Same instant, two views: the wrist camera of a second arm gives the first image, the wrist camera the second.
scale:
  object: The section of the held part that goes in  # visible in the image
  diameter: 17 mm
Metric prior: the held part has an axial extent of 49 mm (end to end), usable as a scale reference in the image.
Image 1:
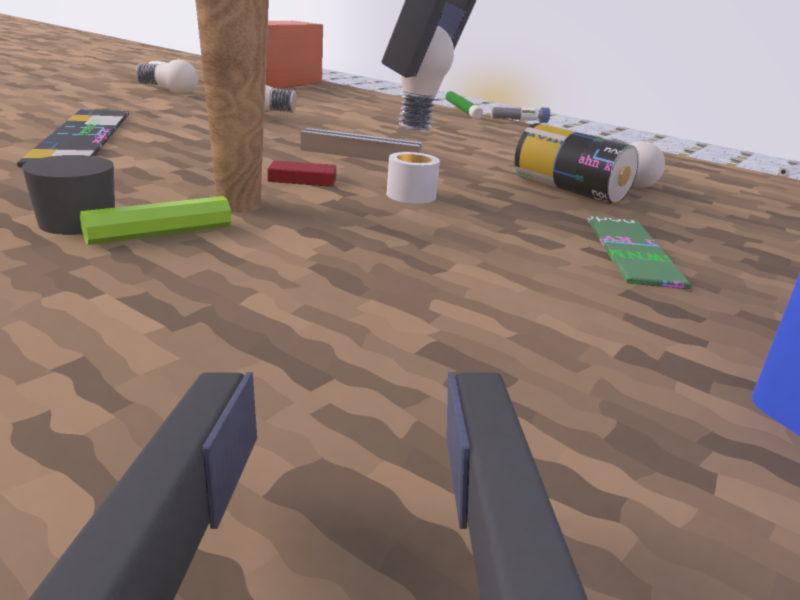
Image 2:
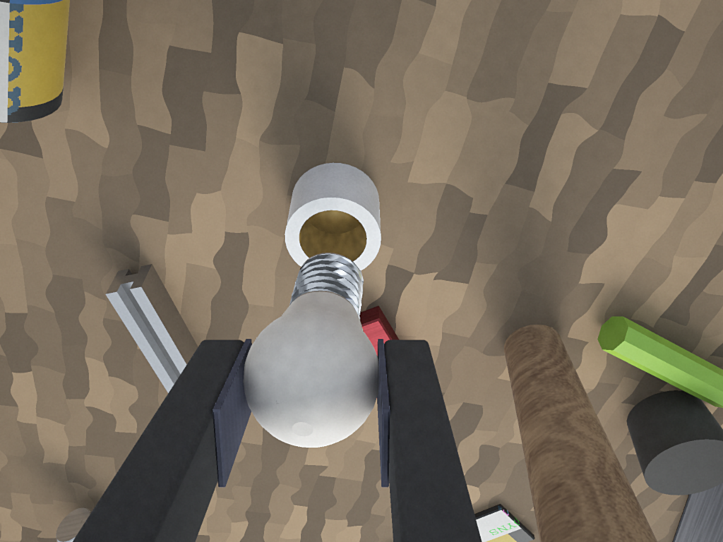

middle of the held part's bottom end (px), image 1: (414, 127)
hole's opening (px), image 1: (414, 158)
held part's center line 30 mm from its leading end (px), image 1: (423, 65)
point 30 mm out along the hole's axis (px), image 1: (419, 98)
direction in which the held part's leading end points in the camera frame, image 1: [-0.14, 0.91, 0.40]
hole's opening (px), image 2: (333, 239)
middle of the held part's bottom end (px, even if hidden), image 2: (330, 278)
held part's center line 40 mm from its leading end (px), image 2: (309, 394)
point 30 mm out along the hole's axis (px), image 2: (328, 310)
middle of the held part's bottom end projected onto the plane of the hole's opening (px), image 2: (333, 244)
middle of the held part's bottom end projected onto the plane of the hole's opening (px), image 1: (411, 157)
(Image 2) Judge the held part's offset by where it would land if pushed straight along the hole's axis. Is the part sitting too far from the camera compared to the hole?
Yes
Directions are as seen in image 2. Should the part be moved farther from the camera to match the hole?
No
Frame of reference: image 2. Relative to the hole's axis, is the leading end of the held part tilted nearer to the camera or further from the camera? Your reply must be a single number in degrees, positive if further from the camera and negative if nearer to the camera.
2
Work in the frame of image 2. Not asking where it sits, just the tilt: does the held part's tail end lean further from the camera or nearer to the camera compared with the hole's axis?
nearer
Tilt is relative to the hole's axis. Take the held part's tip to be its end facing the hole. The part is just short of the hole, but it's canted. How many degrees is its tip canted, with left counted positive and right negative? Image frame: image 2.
-4°
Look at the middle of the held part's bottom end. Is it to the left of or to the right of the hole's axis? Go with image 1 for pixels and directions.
left
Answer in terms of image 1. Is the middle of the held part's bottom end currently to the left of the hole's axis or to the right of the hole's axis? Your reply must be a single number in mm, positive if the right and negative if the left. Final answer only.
-1
